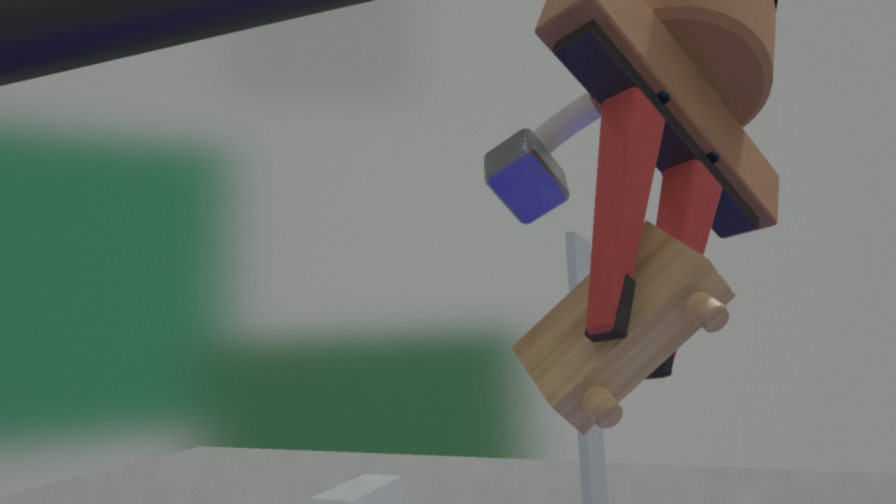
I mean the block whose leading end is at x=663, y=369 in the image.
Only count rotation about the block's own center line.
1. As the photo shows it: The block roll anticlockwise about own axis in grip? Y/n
no
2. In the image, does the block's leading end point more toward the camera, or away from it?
toward
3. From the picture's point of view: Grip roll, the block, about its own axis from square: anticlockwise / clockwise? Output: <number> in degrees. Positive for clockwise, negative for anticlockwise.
5
